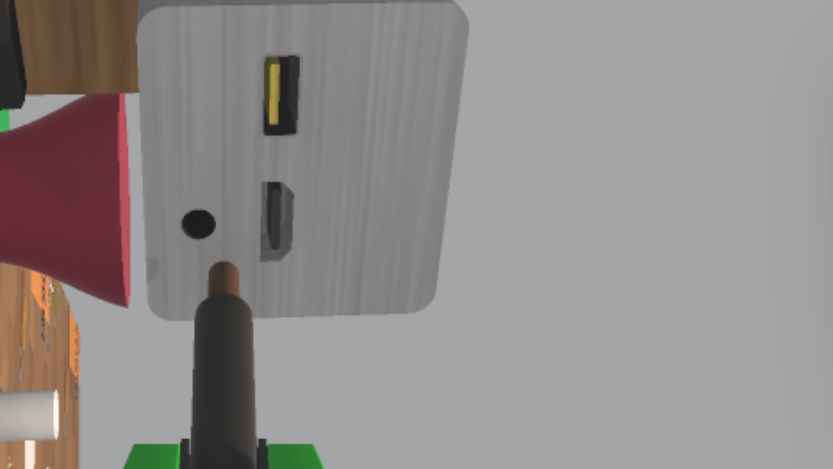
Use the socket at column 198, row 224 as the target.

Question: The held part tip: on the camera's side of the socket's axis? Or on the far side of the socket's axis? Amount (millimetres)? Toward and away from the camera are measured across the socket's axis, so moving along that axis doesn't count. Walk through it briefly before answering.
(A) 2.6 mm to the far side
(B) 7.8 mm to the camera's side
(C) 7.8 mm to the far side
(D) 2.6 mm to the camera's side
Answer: Tip at (223, 274), socket at (198, 224)
Gap along the axis ≈ 3.0 mm
Pushed straight in, it lands at (222, 263)
Its miss has a component of 41.5 px away from the camera
Scale that way ≈ 5.34 px/mm
Offset = 41.5 / 5.34 = 7.8 mm
Final answer: C

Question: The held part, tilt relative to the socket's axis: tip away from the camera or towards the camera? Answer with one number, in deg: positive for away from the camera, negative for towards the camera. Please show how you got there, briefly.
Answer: If it were straight, the held part would be seen about 33° from end-on
It's seen about 27° from end-on
Its back end leans 33 - 27 = 6° towards the camera, so its tip points away from the camera
Final answer: +6

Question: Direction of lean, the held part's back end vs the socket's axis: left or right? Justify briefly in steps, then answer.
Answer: Tip at (223, 274)
30 mm back along its center line: (223, 376)
If it were straight, that would be at (236, 394)
The difference has a component of 11.6 px left
At about 7.5 px/mm, that's 11.6 / 7.5 = 1.5 mm
Its back end leans asin(1.5 / 30) = 3° that way, so its tip points right
Final answer: Left
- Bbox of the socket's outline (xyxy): [181, 210, 214, 238]
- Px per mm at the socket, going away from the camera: 5.5
